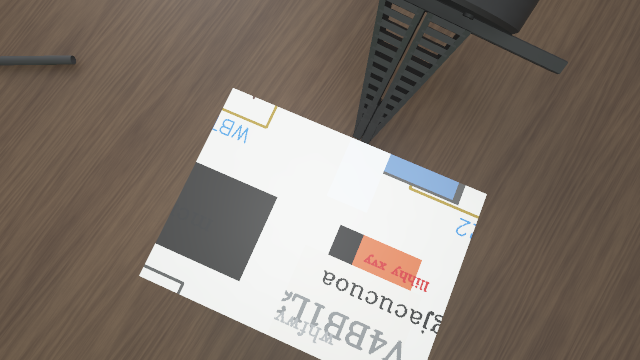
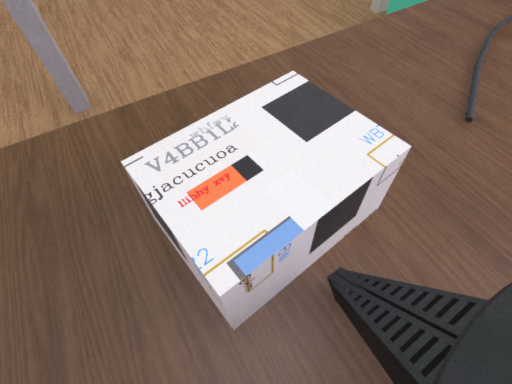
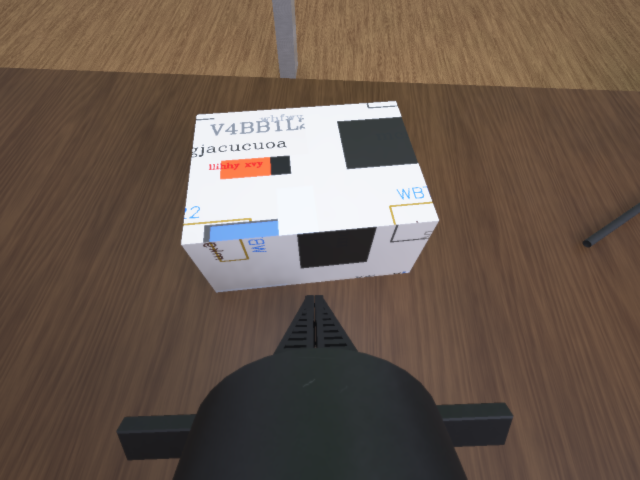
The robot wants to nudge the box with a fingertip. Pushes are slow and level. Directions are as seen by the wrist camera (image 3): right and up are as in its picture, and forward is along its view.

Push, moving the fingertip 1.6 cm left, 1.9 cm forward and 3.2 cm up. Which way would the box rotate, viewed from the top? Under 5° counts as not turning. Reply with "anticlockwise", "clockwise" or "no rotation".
clockwise

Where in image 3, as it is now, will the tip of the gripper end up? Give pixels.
[287, 247]

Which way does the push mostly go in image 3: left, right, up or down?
up

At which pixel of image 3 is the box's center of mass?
[306, 196]

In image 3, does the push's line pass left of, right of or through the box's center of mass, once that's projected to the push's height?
Left of it
